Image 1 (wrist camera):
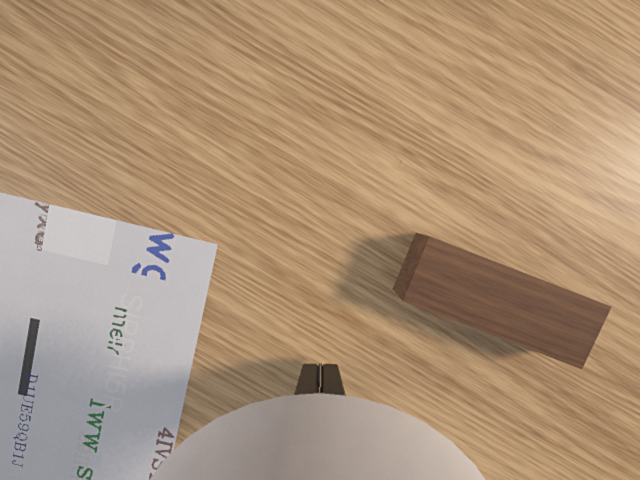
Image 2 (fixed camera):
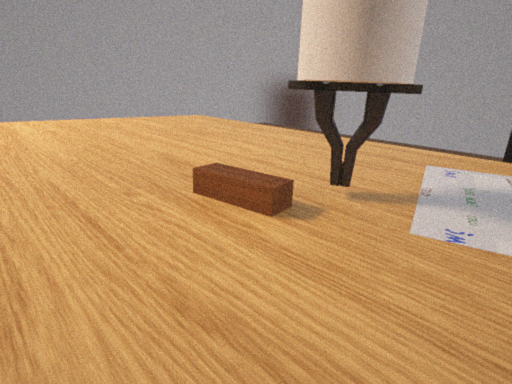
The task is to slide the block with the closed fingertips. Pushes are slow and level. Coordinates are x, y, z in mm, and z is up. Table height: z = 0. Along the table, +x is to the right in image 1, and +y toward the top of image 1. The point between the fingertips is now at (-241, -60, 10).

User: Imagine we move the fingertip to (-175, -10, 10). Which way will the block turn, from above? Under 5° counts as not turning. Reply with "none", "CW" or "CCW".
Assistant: CW
